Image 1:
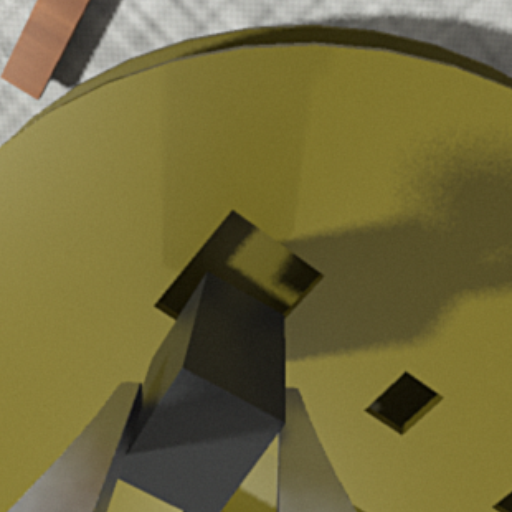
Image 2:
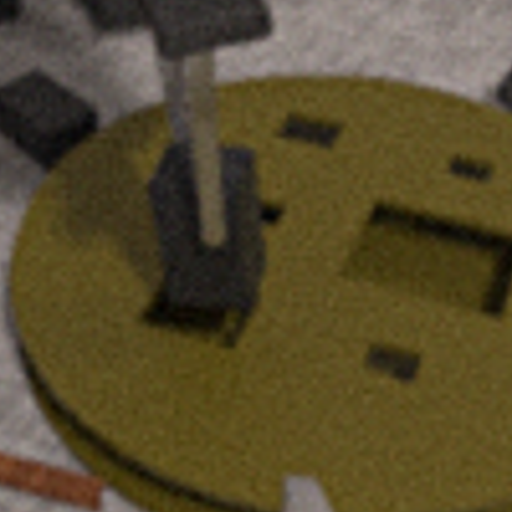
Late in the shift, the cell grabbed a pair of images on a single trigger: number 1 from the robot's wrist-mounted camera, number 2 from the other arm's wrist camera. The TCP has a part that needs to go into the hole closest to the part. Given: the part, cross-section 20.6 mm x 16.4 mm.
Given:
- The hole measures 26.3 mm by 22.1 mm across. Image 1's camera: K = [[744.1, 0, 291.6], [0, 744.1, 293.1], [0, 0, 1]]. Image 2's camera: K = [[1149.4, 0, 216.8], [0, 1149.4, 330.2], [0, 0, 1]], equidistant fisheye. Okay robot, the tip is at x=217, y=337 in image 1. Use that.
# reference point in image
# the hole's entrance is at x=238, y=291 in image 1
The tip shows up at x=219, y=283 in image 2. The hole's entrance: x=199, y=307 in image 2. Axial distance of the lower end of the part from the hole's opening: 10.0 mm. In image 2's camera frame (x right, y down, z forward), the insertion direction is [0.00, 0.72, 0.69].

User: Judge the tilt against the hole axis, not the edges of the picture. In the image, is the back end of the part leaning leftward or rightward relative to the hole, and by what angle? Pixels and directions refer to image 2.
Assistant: Leftward, 7°

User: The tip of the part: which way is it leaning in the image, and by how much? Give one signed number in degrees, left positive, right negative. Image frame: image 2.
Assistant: -7°

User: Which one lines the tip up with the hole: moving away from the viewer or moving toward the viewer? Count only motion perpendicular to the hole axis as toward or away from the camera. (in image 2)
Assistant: away

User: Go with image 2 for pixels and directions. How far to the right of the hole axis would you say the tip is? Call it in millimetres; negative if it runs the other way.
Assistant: +4.9

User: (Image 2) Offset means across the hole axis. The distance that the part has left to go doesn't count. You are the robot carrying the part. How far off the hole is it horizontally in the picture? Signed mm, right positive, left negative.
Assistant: +4.9 mm

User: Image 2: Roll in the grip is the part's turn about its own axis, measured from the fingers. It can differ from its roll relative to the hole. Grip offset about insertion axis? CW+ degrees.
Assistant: +30°

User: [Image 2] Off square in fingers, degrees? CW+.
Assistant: +30°

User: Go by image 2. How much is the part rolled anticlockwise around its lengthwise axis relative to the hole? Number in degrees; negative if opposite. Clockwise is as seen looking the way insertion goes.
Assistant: +6

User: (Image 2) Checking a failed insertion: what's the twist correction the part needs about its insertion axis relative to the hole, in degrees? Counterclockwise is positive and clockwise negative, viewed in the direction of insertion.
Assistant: -6°
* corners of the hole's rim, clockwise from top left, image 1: x=232, y=209, x=325, y=275, x=243, y=364, x=153, y=306
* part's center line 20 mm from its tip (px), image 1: x=208, y=391
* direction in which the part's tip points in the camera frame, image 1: [-0.01, -0.38, 0.92]
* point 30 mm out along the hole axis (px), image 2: x=198, y=214
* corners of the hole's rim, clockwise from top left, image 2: x=169, y=268, x=263, y=293, x=231, y=350, x=134, y=322
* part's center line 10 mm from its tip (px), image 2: x=214, y=252
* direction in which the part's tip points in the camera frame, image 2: [0.11, 0.70, 0.70]
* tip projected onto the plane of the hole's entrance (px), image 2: x=219, y=313
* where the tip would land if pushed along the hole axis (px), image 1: x=222, y=309

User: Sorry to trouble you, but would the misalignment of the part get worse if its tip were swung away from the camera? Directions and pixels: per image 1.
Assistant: Yes

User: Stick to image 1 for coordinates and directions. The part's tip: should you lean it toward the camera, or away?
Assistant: toward
